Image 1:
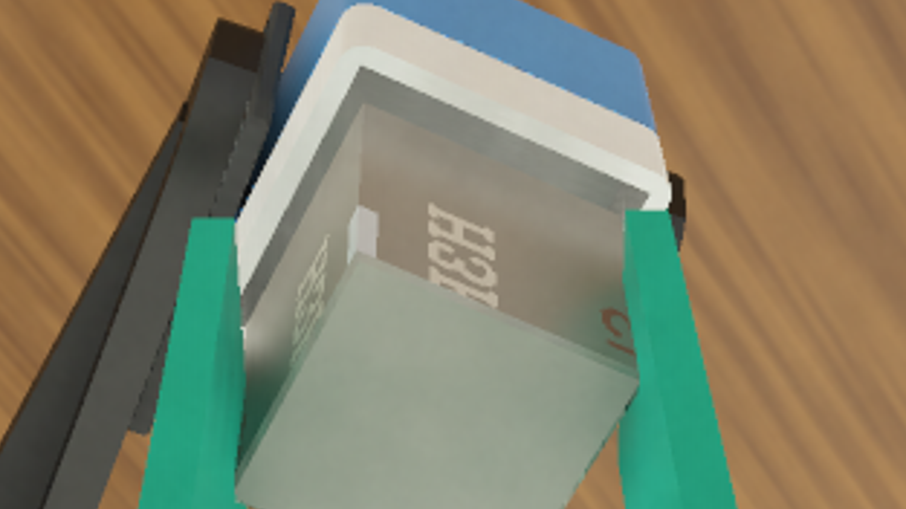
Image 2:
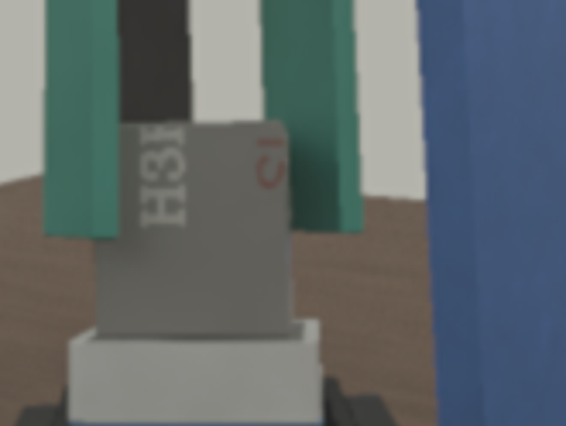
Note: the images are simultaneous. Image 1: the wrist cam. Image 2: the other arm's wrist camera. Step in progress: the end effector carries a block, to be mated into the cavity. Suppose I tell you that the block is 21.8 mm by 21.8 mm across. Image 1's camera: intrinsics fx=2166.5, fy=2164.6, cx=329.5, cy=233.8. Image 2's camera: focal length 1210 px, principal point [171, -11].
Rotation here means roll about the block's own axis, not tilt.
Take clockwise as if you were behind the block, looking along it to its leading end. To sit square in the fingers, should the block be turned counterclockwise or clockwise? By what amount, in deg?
Counterclockwise, 27°
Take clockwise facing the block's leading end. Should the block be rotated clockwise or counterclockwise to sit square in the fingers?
Clockwise
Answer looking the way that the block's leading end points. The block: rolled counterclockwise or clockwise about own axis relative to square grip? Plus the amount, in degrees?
Clockwise, 27°
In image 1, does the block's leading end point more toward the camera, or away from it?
Away
